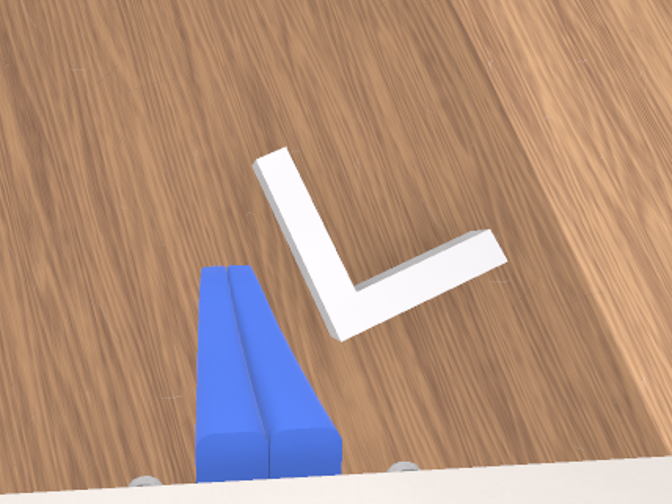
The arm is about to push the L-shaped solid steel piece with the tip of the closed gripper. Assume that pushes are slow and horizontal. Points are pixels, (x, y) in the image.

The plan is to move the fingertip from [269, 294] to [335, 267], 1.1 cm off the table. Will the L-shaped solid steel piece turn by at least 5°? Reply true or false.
false
